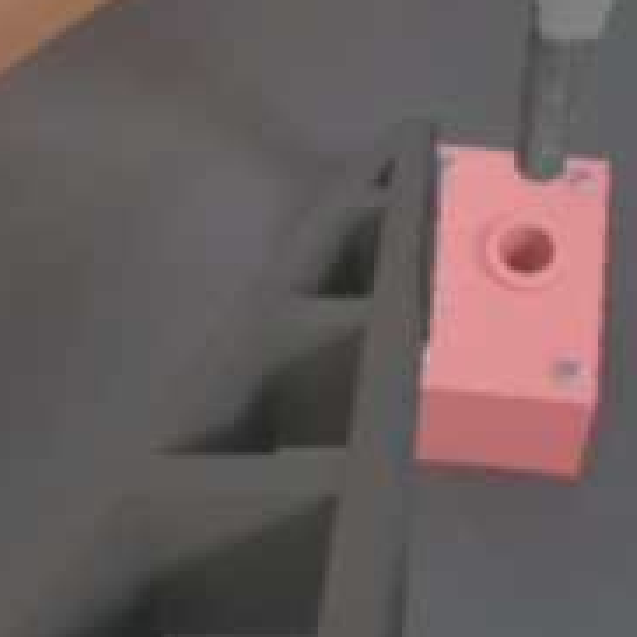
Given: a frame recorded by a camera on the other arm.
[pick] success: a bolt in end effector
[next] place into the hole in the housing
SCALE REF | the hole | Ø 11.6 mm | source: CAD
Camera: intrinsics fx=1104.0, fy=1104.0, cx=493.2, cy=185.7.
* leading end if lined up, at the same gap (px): [533, 182]
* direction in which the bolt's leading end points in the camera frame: [-0.06, 0.61, 0.79]
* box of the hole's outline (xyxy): [497, 224, 555, 274]
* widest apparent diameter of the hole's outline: 58 px
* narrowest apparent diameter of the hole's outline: 50 px
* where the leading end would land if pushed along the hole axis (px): [532, 231]
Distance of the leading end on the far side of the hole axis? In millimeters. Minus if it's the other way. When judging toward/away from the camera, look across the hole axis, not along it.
4.2
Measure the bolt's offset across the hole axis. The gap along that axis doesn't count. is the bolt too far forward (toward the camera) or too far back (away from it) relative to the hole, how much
too far back, 4.2 mm
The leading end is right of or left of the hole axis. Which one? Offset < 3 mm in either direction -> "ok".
ok
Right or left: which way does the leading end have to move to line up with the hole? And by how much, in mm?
left, 0.7 mm
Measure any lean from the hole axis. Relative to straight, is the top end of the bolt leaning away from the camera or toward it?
It leans 3.6 degrees away from the camera.
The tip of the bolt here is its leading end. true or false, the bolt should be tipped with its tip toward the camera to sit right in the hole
false
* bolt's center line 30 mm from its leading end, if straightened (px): [551, 56]
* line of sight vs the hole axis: 31.0 degrees
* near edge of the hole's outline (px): [523, 274]
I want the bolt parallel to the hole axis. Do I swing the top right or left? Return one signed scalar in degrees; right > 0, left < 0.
-1.6
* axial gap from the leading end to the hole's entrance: 23.5 mm
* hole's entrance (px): [526, 248]
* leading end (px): [539, 163]
